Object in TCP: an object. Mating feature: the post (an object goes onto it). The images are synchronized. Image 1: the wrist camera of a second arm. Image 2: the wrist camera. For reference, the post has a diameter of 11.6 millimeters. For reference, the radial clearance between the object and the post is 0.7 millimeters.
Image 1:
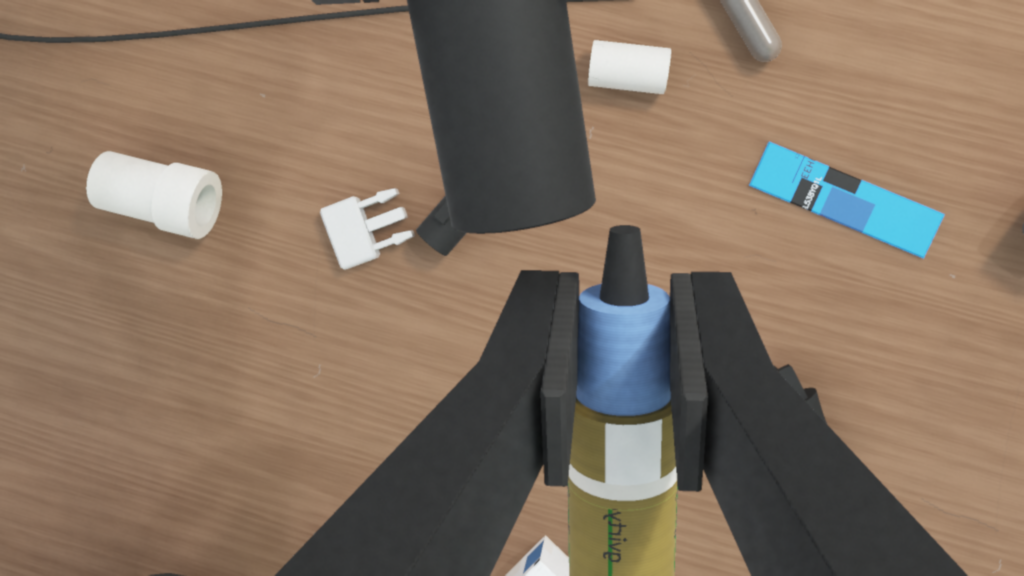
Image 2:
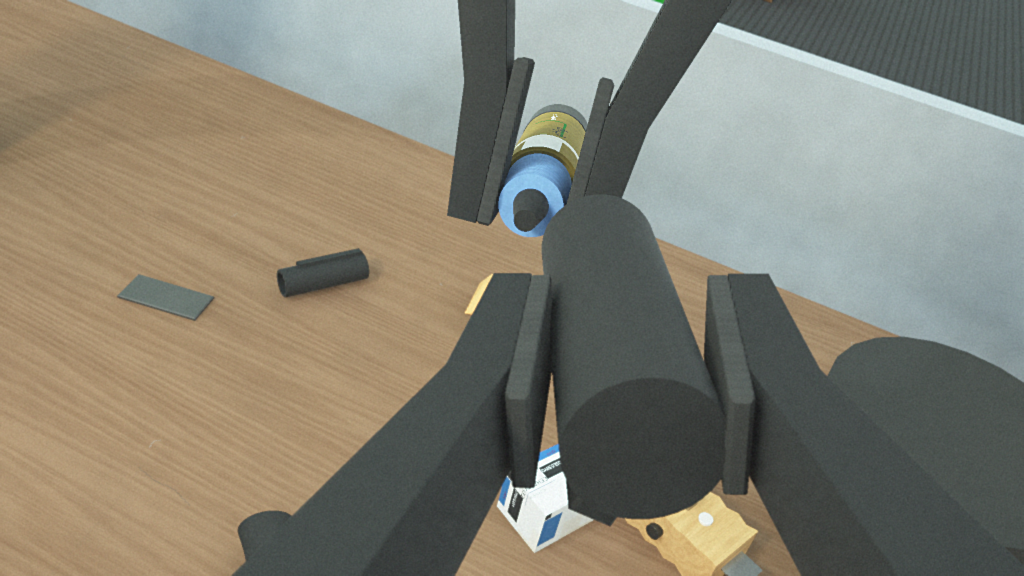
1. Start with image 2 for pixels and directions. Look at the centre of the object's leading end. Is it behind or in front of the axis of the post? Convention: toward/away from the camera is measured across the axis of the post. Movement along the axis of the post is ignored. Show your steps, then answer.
Image 2: leading end at (597, 246), post at (525, 220)
Image 1: leading end at (523, 213), post at (624, 229)
Let g be the gap along the axis, d the offset away from image 2's camera, and s the offset to the right in image 2
s ≈ 11.5 mm
In image 2 it looks -0.3 mm out along the axis: 0.31 g + 0.94 d - 0.13 s = -0.3
In image 1 it looks 1.8 mm out along the axis: 0.96 g + 0.3 d - 0.01 s = 1.8
Solving: g = 1.8 mm, d = 0.7 mm
Answer: behind
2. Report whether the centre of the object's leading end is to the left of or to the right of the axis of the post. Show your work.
Leading end at (597, 246), post at (525, 220)
Gap along the axis ≈ 1.7 mm
Pushed straight on, it lands at (598, 243)
Its miss has a component of 76.4 px to the right
Scale that way ≈ 6.64 px/mm
Offset = 76.4 / 6.64 = 11.5 mm
Answer: right
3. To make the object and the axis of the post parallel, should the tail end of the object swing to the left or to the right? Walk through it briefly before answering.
Leading end at (597, 246)
50 mm back along its center line: (644, 448)
If it were straight, that would be at (579, 409)
The difference has a component of 74.6 px to the right
At about 10.36 px/mm, that's 74.6 / 10.36 = 7.2 mm
Its tail end leans asin(7.2 / 50) = 8° that way, so its leading end points to the left
Answer: left
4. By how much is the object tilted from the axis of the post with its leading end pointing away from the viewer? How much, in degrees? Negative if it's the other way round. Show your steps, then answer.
Leading end at (597, 246)
50 mm back along its center line: (644, 448)
If it were straight, that would be at (579, 409)
The difference has a component of 24.6 px away from the viewer
At about 9.08 px/mm, that's 24.6 / 9.08 = 2.7 mm
Its tail end leans asin(2.7 / 50) = 3° that way, so its leading end points toward the viewer
Answer: -3
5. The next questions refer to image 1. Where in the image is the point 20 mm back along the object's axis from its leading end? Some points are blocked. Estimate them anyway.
(492, 34)
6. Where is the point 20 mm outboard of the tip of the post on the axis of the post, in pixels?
(626, 46)
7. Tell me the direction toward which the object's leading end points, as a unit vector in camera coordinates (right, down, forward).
[0.17, 0.94, 0.29]
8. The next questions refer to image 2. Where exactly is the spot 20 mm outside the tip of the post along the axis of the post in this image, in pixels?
(507, 264)
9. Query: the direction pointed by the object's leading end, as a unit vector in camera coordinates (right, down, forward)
[-0.01, -0.43, 0.90]
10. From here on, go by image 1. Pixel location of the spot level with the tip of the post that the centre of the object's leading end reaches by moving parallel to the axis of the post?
(524, 227)
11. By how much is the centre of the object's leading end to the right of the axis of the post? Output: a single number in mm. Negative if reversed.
-11.5
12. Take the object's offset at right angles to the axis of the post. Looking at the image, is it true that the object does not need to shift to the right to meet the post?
No
